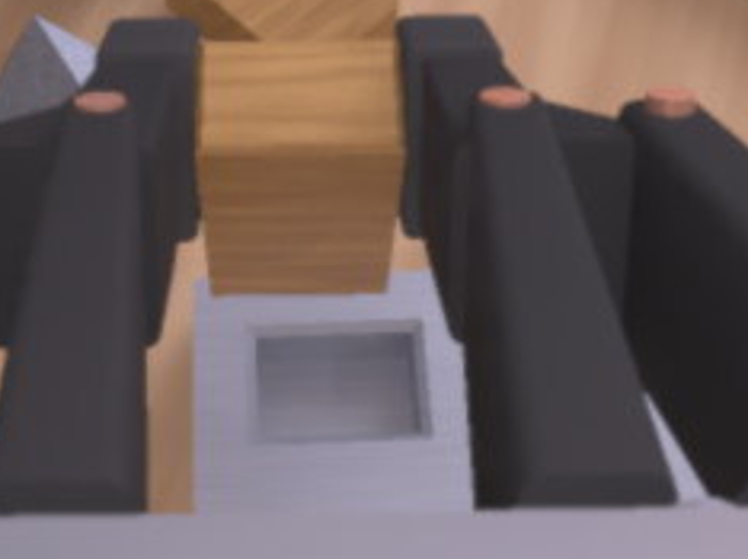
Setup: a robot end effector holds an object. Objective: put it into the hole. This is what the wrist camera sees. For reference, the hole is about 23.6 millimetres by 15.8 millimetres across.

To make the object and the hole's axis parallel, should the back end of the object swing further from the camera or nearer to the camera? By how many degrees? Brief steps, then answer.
If it were straight, the object would be seen about 27° from end-on
It's seen about 27° from end-on
Its back end leans 27 - 27 = 0°
=> 0°

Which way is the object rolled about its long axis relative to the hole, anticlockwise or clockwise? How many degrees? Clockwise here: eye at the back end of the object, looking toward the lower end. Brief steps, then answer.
Across its lower end, its midline runs from (217, 247) to (377, 245)
Matched to the hole, that would run from (217, 249) to (377, 243)
So it's rolled about 2° clockwise
=> clockwise, 2°

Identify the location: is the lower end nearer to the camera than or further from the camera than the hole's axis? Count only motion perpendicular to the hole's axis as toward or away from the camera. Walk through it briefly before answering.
Lower end at (297, 246), hole at (337, 380)
Gap along the axis ≈ 26.2 mm
Pushed straight in, it lands at (297, 326)
Its miss has a component of 51.8 px further from the camera
Scale that way ≈ 6.3 px/mm
Offset = 51.8 / 6.3 = 8.2 mm
=> further
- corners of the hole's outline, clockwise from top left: (254, 333), (413, 327), (422, 428), (257, 435)
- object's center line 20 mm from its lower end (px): (298, 171)
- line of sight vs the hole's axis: 22°
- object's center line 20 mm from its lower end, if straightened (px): (298, 171)
